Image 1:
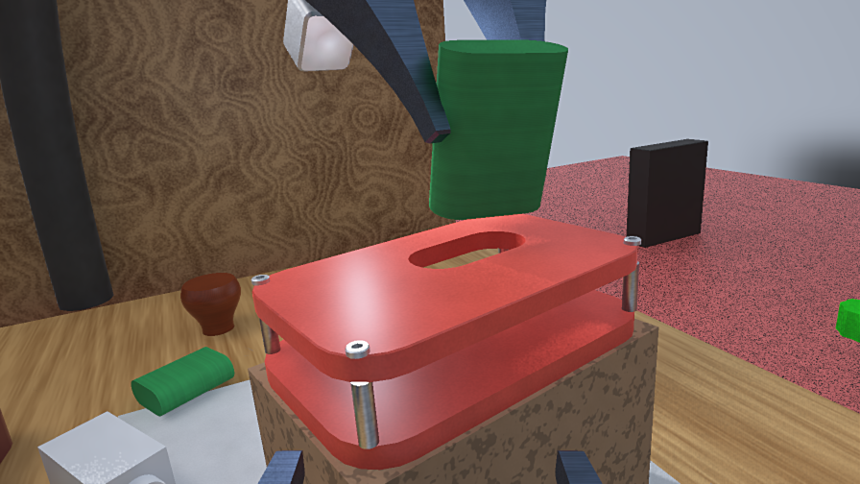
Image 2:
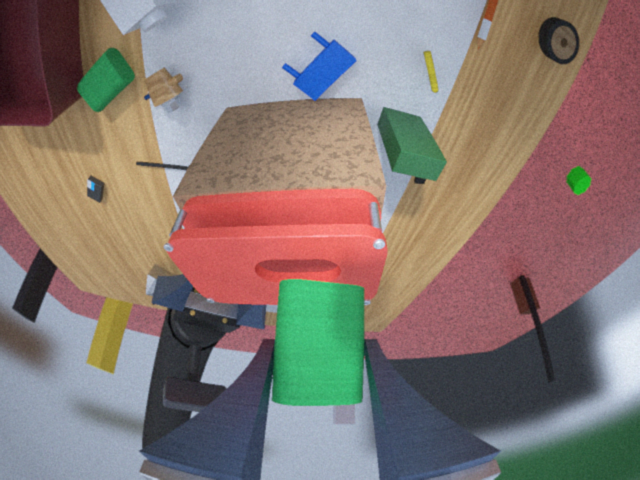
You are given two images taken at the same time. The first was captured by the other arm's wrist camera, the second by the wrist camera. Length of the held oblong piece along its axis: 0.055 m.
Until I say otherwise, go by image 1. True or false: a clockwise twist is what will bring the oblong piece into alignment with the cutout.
False
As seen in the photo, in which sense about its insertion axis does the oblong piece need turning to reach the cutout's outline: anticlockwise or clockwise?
anticlockwise
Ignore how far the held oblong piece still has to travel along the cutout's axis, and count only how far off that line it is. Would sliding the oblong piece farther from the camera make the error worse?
Yes
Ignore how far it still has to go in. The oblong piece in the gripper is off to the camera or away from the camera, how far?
Away from the camera, 13.4 mm.
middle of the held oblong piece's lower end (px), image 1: [485, 204]
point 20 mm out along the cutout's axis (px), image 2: [294, 306]
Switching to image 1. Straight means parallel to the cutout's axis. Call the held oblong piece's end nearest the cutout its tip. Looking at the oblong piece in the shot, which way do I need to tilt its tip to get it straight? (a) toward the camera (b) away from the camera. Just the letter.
a
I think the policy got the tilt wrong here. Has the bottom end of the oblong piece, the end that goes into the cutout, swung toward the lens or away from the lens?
away
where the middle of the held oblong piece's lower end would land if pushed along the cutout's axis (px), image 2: [323, 265]
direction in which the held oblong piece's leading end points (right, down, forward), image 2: [0.04, -0.92, 0.39]
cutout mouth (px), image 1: [468, 248]
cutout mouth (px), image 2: [297, 271]
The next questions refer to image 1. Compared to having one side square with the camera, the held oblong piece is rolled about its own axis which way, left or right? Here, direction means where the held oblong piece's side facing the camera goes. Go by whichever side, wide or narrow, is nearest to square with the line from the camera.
right
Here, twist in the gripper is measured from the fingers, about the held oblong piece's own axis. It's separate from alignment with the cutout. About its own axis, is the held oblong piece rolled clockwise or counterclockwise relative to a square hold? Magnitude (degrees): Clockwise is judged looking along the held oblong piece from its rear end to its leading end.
clockwise, 16.1 deg
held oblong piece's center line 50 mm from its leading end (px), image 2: [318, 392]
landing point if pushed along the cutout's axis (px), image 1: [486, 236]
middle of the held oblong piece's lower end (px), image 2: [322, 286]
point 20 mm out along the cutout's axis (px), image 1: [465, 191]
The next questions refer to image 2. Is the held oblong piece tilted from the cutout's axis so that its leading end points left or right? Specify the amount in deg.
right, 0.7 deg
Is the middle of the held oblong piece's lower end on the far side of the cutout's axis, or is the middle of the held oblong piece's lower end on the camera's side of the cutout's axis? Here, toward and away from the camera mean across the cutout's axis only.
camera's side
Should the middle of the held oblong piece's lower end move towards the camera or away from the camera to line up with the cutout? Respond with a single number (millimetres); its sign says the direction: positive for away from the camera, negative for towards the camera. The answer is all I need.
7.2
